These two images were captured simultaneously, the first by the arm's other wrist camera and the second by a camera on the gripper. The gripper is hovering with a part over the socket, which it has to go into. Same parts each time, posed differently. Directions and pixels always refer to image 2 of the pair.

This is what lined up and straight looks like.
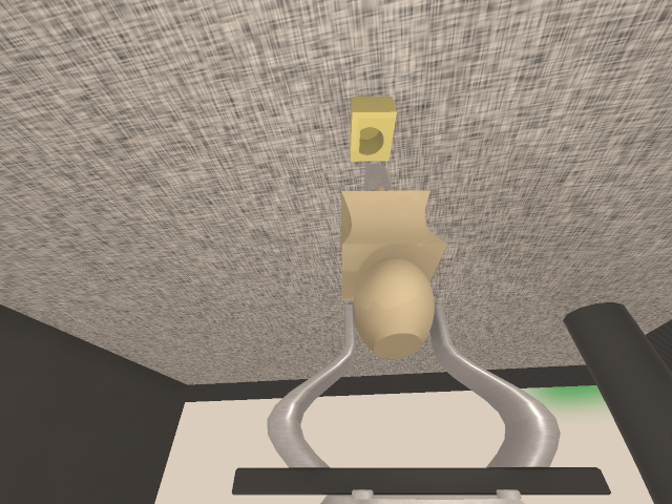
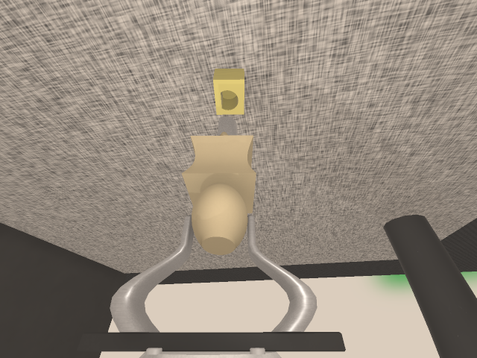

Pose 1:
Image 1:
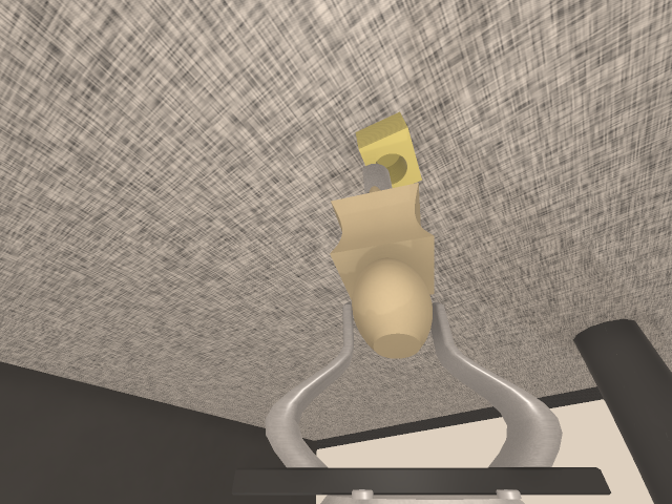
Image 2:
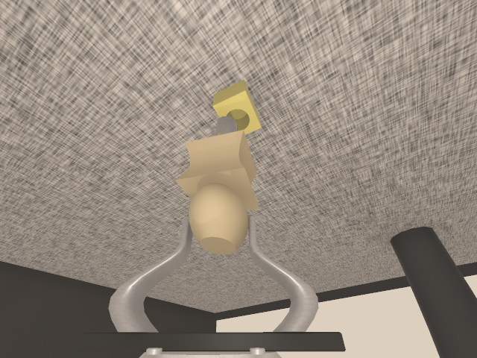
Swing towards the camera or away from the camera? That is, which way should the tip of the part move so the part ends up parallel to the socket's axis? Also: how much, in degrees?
5° away

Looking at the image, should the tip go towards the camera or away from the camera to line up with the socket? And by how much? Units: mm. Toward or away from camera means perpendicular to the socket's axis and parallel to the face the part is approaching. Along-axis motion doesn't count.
4 mm towards

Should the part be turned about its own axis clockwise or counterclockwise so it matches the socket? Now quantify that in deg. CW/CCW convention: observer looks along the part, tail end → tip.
9° counterclockwise

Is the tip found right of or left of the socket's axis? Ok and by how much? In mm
10 mm left
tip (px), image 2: (226, 125)

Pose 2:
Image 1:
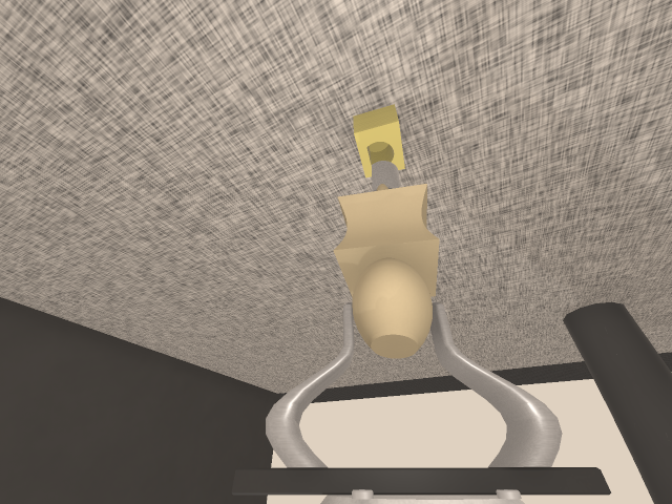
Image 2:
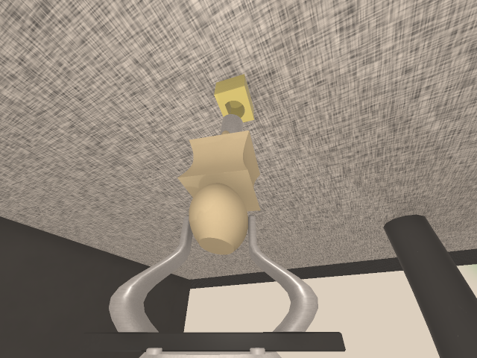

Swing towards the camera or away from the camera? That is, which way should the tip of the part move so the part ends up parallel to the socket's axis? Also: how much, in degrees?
1° away

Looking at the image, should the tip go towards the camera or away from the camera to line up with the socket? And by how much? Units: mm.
6 mm away

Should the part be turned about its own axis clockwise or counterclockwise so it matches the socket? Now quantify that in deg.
3° counterclockwise

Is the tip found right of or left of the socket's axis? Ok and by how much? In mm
1 mm left
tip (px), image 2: (231, 123)

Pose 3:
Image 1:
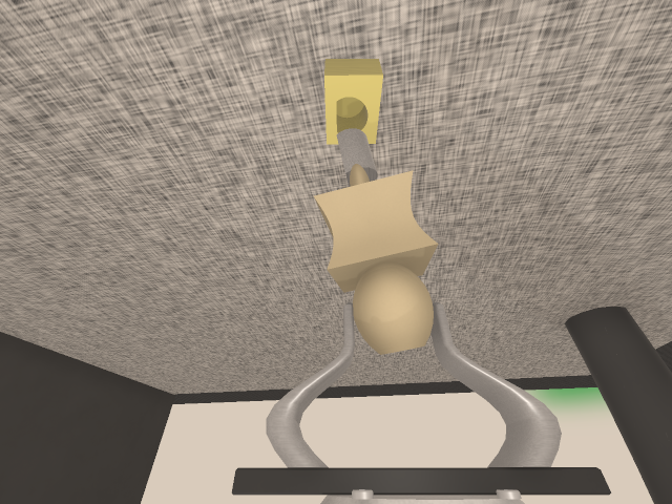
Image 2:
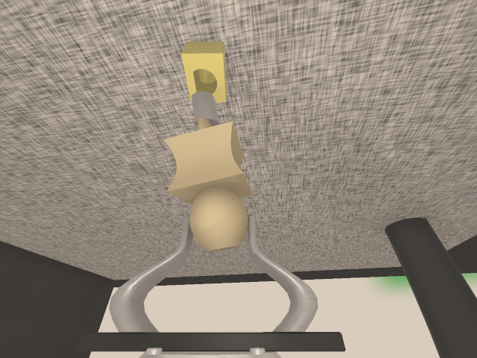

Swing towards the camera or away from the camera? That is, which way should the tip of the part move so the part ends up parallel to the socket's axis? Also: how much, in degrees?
13° away

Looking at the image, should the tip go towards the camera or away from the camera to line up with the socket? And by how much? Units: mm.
6 mm towards

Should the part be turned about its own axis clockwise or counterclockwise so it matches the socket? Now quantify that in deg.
11° clockwise

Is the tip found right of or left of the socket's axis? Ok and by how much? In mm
2 mm right
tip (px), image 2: (202, 100)

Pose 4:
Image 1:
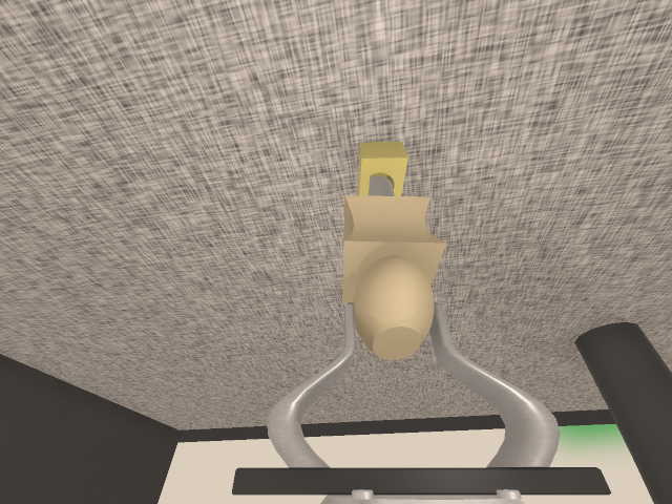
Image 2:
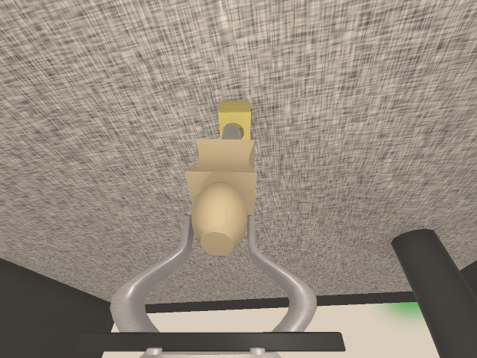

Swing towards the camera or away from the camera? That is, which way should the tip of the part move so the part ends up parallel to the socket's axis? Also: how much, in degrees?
0°

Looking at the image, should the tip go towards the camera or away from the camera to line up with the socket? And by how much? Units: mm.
4 mm away

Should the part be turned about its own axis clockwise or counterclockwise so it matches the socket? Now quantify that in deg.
0°

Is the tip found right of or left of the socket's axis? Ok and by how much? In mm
2 mm left
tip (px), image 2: (230, 134)
